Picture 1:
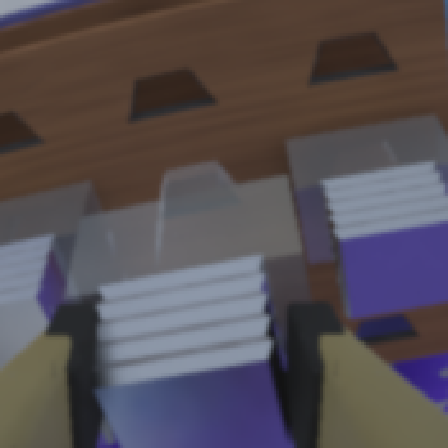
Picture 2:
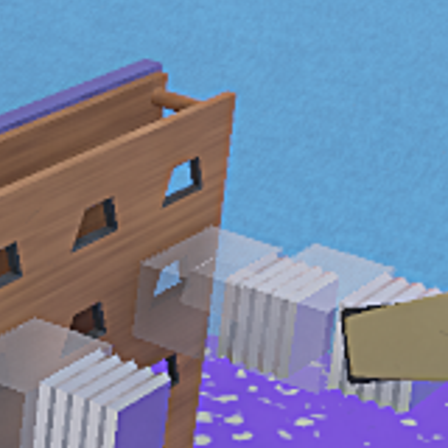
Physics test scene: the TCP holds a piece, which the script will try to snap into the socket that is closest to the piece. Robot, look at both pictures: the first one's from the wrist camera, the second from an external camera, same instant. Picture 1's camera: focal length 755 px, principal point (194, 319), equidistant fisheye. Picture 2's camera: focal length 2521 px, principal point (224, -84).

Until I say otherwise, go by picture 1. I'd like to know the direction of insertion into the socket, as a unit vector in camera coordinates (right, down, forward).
[0.01, -0.66, 0.75]

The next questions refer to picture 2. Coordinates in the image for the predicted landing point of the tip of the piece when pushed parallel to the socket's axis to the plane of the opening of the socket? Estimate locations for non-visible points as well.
(104, 246)

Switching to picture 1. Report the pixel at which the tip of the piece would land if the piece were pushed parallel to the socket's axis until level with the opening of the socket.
(196, 119)

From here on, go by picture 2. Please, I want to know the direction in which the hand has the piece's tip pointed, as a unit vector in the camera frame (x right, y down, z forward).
[-0.87, -0.21, 0.45]

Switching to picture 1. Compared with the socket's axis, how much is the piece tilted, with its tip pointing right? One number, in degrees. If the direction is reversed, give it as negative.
-1

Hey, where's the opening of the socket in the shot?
(167, 93)

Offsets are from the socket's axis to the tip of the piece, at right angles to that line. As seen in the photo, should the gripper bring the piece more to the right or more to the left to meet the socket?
It should bring it more to the left.

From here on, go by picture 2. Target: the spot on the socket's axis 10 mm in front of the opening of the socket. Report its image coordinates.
(130, 233)

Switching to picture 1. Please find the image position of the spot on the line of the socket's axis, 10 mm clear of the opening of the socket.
(165, 112)

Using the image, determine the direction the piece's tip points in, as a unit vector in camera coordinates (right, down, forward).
[0.00, -0.66, 0.75]

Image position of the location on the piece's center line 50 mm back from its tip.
(196, 348)

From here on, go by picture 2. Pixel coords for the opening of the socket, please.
(97, 222)

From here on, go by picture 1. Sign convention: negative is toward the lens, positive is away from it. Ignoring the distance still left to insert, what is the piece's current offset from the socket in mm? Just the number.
6.5

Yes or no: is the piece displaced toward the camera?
No

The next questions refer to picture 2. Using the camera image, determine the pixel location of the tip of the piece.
(198, 278)

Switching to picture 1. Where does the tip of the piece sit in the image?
(195, 180)

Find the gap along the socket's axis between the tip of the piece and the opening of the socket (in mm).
28.4 mm

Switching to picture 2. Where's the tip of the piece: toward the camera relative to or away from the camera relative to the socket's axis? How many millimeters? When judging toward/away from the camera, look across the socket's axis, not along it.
Away, 7.9 mm
